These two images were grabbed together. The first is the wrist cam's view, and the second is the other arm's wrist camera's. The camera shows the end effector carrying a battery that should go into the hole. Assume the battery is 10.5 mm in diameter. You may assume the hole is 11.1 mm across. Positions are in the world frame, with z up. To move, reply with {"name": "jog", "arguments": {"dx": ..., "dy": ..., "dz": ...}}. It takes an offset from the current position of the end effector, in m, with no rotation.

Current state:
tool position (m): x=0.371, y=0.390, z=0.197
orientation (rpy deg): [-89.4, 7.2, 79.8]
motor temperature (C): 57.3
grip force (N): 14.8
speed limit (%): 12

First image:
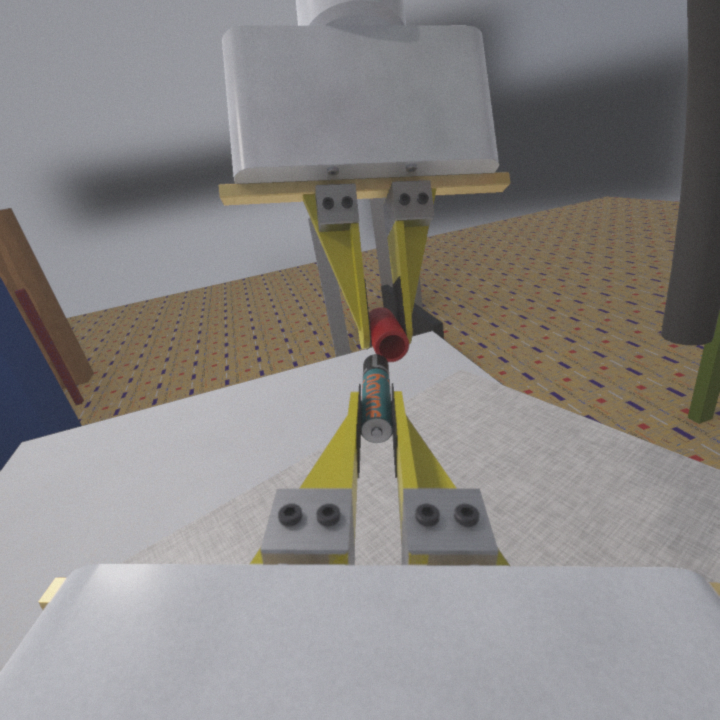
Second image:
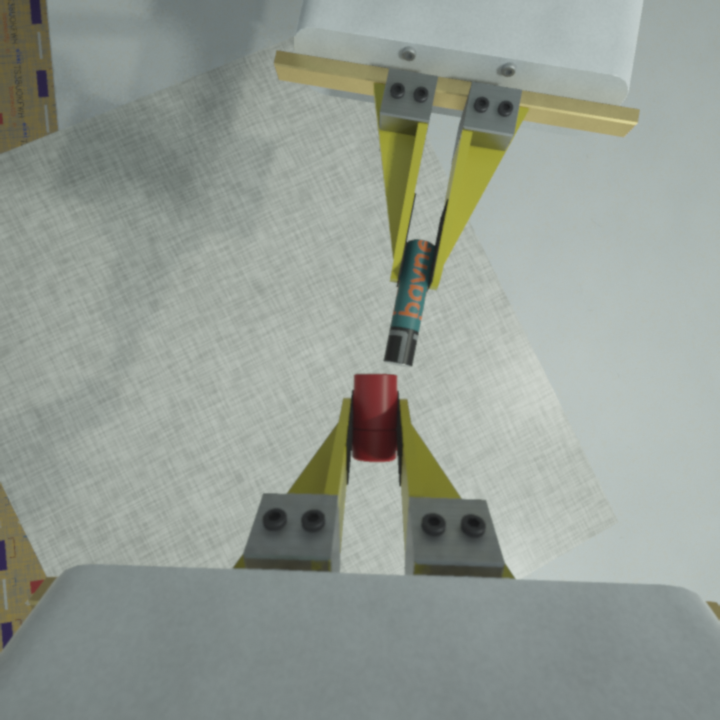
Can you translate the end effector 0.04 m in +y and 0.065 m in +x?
{"name": "jog", "arguments": {"dx": 0.065, "dy": 0.040, "dz": 0.000}}
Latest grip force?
14.8 N
